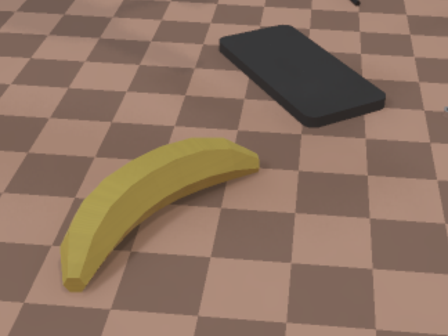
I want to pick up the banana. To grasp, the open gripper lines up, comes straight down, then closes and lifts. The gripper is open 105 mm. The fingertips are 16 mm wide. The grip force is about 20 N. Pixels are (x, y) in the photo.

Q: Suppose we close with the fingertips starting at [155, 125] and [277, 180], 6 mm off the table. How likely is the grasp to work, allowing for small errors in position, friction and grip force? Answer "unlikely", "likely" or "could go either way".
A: likely
